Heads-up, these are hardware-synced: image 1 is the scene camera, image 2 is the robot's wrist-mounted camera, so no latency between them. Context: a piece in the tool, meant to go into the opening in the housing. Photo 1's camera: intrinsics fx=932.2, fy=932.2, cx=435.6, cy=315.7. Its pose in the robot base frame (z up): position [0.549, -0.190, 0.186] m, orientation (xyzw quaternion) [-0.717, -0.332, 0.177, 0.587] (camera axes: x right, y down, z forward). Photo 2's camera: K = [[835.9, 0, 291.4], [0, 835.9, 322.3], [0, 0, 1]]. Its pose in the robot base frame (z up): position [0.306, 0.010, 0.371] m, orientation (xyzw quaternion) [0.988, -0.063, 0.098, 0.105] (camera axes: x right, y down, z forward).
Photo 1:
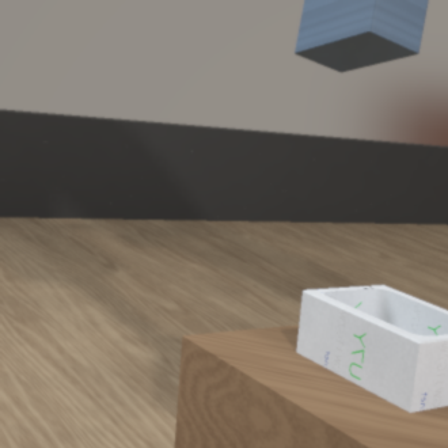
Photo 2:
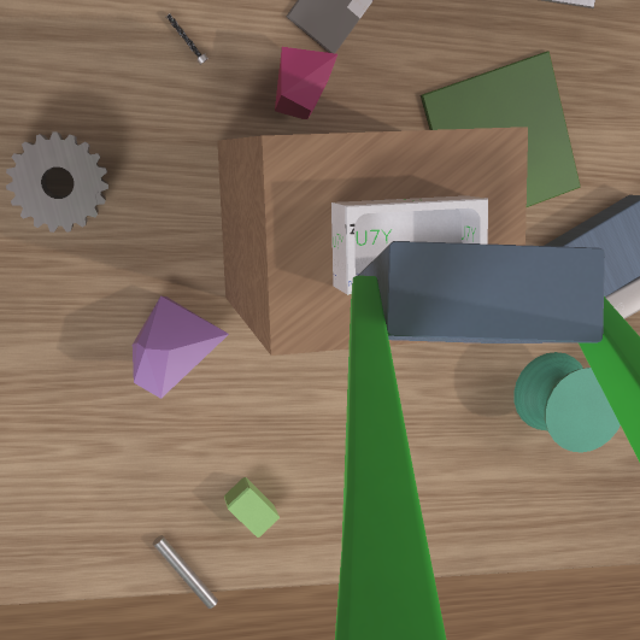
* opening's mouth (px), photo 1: x=399, y=310
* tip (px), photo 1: x=354, y=53
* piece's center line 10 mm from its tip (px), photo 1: x=361, y=14
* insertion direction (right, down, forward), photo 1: [-0.14, 0.96, 0.25]
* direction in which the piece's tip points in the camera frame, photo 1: [-0.17, 0.98, -0.05]
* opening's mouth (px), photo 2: x=418, y=246
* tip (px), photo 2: x=425, y=309
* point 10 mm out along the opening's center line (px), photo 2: x=430, y=249
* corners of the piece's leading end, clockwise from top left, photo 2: x=355, y=275, x=498, y=280, x=496, y=343, x=353, y=338
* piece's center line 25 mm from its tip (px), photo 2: x=446, y=304
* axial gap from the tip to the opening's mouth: 59.7 mm
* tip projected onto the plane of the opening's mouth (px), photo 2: x=354, y=274
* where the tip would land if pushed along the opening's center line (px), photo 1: x=328, y=291

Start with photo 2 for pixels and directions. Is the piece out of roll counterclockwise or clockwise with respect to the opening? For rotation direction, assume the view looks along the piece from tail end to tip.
clockwise

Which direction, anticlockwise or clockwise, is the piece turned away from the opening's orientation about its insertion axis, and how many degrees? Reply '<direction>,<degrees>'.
clockwise,5

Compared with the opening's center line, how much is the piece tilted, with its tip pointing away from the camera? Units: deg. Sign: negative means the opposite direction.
+16

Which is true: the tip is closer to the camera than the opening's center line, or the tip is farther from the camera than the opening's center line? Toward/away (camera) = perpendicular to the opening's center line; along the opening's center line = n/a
closer

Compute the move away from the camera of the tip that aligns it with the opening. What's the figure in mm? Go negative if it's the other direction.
+15.8

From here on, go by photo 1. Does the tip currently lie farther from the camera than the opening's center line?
yes

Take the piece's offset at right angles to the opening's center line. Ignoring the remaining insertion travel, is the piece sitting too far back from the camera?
Yes.
